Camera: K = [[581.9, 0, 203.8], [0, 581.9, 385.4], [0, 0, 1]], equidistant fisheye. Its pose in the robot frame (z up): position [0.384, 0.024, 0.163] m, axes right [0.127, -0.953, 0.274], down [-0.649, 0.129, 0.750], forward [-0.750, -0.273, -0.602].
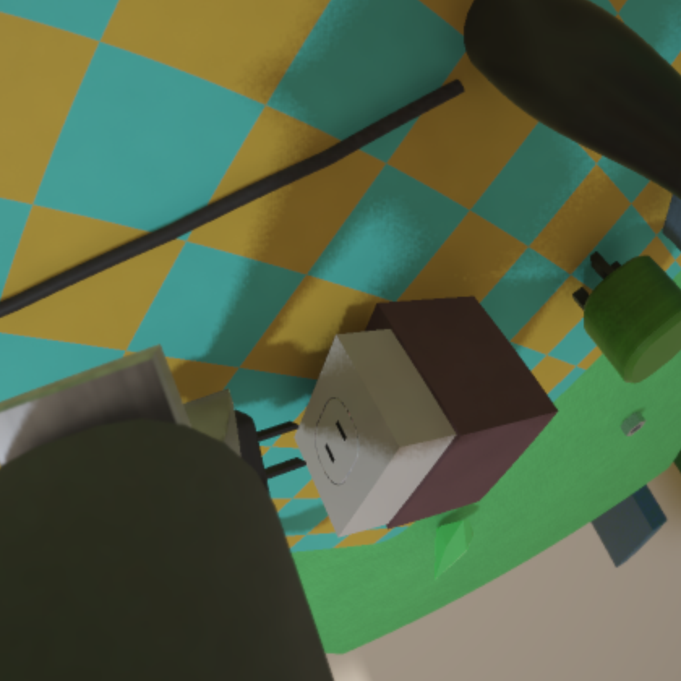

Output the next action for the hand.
Swing the held mains plug's back end 8° toward the top of the picture, pivoting on its tip. Roll it 42° clockwise, as seen from its back end. Shift the held mains plug 2.0 mm toward the bottom of the picture and 0.9 mm nearer to the camera. Then guide it straight in.
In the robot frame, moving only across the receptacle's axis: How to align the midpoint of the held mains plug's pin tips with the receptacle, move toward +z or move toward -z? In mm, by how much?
+z, 2.2 mm
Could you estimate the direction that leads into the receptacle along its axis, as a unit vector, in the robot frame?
[0.00, -1.00, 0.00]
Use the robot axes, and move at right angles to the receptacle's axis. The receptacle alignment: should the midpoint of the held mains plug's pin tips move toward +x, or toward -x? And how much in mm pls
-x, 0.3 mm
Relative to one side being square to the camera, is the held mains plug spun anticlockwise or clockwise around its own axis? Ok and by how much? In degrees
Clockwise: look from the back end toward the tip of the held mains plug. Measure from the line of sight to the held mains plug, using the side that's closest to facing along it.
Clockwise, 20°
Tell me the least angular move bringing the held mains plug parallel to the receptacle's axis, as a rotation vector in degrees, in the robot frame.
[-6, 0, -6]
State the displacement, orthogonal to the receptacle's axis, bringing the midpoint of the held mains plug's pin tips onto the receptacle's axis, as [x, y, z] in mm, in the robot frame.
[-0.3, 0.0, 2.2]
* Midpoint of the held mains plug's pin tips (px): (299, 442)
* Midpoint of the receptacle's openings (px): (335, 442)
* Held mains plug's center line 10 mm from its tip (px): (271, 452)
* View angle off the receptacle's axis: 62°
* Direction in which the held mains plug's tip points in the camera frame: [0.93, -0.27, 0.26]
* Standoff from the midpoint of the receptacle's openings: 12.6 mm
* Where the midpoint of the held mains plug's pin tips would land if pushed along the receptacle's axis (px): (333, 436)
